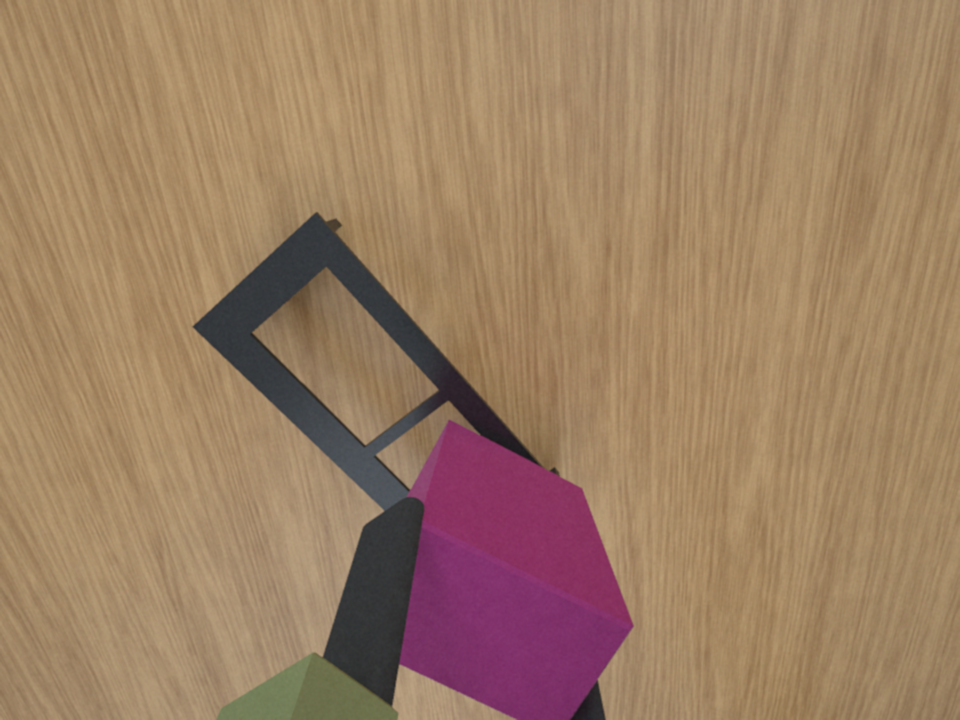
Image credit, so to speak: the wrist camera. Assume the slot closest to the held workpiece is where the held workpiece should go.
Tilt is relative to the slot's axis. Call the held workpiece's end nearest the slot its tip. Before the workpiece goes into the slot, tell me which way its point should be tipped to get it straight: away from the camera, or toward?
Toward
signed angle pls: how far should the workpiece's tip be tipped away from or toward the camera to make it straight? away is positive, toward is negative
-9°
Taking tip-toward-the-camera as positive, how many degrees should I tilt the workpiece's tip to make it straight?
9 degrees
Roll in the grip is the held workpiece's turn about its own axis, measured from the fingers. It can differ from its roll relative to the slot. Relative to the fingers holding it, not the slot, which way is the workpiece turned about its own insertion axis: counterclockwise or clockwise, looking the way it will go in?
Counterclockwise
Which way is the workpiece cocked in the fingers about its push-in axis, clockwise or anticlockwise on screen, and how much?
anticlockwise, 22°
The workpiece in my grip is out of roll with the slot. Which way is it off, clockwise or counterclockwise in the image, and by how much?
Counterclockwise, by 23°.
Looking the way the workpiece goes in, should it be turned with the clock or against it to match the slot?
With it
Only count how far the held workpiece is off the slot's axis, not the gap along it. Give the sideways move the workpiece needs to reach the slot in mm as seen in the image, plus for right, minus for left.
-11.7 mm
